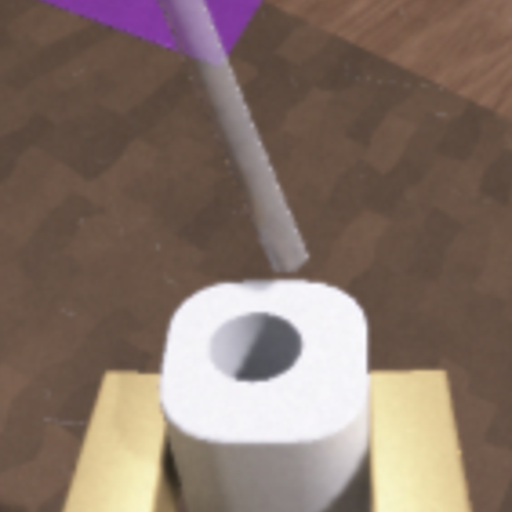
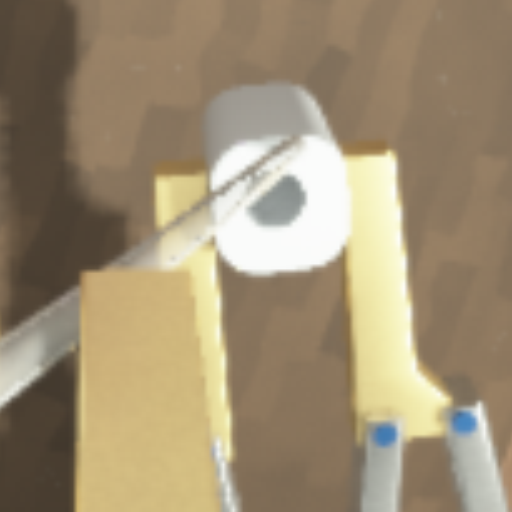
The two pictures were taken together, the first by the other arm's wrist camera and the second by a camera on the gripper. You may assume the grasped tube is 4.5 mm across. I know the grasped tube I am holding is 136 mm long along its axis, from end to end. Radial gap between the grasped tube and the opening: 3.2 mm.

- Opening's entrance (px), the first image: [255, 346]
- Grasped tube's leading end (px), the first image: [290, 261]
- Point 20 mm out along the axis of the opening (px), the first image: [238, 213]
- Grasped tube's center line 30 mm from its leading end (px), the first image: [195, 36]
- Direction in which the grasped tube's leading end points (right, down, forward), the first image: [0.32, 0.88, 0.36]
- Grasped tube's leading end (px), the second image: [295, 147]
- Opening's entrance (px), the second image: [274, 199]
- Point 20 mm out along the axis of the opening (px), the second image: [286, 242]
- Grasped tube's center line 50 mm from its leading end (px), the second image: [218, 207]
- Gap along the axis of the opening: 4 mm
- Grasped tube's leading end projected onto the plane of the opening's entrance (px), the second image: [292, 141]
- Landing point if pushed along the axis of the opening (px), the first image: [292, 284]

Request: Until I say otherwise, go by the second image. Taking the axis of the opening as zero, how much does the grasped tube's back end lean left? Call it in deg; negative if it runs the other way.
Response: 14

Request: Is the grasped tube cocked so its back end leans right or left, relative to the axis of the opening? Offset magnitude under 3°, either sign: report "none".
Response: Left

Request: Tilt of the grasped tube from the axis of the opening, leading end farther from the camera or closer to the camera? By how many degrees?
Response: Farther, 13°

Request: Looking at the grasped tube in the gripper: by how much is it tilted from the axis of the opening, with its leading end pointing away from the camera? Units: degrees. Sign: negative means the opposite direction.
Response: 13

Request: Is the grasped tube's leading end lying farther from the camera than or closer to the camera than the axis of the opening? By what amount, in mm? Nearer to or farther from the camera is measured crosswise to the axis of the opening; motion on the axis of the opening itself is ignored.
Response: Closer, 9 mm

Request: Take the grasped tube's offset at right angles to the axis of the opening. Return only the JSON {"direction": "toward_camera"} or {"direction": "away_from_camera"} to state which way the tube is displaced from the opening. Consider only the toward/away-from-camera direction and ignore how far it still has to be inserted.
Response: {"direction": "toward_camera"}

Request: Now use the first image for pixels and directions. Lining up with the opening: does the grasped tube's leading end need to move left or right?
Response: Left

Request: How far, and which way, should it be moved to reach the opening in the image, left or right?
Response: 5 mm left

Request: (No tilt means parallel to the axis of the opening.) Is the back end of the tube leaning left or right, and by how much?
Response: Left, 16°

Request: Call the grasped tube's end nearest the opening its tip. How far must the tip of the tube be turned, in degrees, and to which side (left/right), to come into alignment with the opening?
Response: 16 degrees, left
